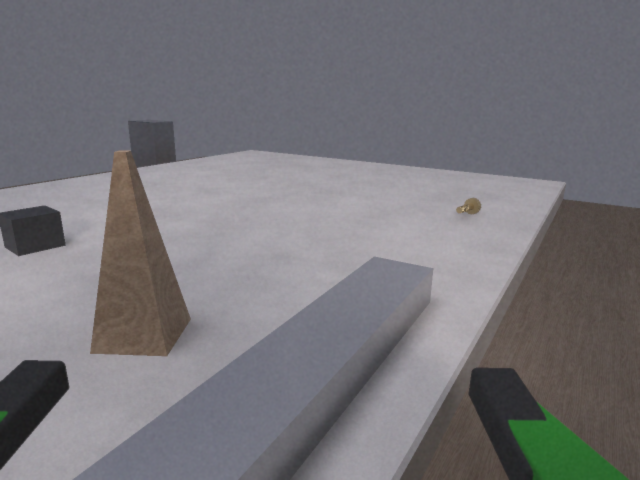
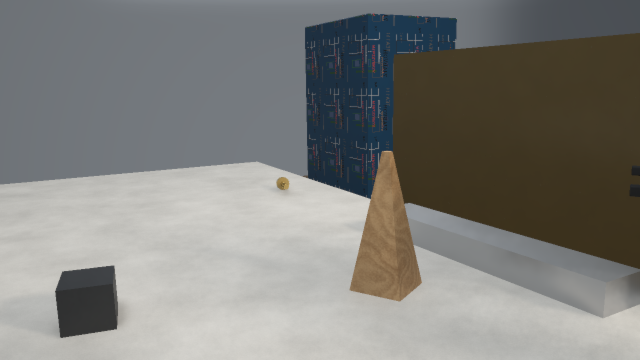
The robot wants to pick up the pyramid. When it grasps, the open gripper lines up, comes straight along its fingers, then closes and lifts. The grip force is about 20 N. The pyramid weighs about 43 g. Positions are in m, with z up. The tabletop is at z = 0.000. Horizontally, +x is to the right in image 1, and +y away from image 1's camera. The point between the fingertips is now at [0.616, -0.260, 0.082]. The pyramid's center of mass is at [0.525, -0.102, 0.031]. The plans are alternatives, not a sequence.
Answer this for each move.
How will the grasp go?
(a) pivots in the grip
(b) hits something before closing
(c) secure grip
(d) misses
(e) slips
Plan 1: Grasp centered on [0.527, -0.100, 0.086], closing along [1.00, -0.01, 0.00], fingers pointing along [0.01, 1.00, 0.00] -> c
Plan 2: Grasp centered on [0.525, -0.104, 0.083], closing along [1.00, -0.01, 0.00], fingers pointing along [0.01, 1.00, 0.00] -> c
